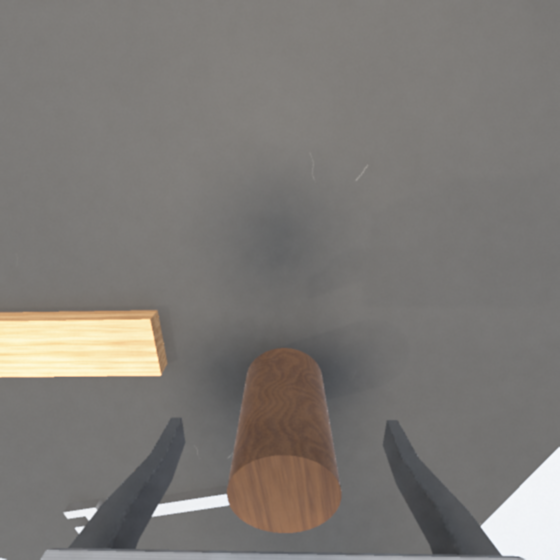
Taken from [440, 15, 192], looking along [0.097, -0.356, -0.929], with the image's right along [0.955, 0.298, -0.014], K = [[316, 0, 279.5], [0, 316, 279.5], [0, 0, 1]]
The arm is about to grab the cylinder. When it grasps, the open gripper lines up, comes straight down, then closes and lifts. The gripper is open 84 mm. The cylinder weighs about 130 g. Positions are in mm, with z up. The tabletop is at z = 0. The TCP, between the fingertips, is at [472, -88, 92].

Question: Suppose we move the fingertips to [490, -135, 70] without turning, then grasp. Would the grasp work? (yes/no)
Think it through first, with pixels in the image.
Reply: Open fingertips: [210, 468] and [365, 470]
Their height above the table: 70 mm
Way in: clear.
The fingers overlap it by 16 mm from their tips.
Width at the pads: 56 mm
Once gripped, the pads press on it head-on.
Weight: about 130 g
Center of mass: [284, 426], 2 mm horizontally from the middle of where it's gripped
The pads can hold that.
Answer: yes
